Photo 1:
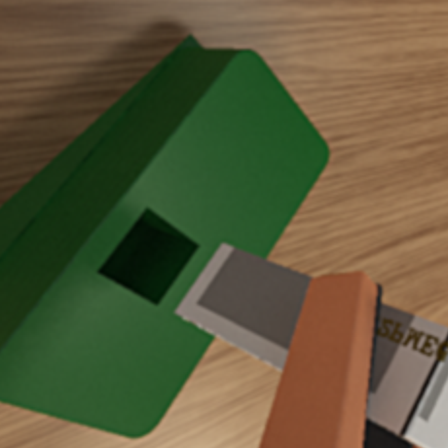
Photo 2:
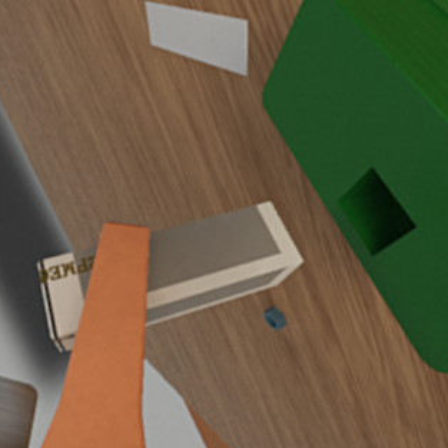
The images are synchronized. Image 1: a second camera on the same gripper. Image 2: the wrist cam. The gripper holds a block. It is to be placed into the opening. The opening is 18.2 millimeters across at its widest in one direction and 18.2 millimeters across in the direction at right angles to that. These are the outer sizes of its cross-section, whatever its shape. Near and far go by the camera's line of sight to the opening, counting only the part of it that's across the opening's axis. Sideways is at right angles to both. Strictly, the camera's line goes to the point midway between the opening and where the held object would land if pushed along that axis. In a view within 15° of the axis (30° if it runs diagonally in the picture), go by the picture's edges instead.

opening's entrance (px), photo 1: (152, 257)
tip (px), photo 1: (224, 294)
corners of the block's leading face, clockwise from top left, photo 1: (221, 242), (268, 278), (227, 342), (173, 311)
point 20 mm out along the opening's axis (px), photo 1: (200, 279)
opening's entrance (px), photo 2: (372, 213)
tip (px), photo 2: (274, 244)
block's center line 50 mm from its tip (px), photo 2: (77, 300)
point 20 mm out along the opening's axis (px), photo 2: (308, 230)
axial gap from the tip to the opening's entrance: 29.9 mm
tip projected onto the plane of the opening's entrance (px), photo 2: (372, 216)
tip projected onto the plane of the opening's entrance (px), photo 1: (148, 259)

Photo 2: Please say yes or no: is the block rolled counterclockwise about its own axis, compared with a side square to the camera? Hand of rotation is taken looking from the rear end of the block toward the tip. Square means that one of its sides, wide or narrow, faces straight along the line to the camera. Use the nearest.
yes

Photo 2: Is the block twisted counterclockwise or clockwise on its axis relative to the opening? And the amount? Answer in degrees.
0°

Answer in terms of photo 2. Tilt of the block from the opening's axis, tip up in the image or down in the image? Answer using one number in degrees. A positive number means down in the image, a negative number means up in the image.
0

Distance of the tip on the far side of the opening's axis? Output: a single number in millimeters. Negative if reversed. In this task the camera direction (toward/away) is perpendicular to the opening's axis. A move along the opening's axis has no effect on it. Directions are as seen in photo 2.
0.4
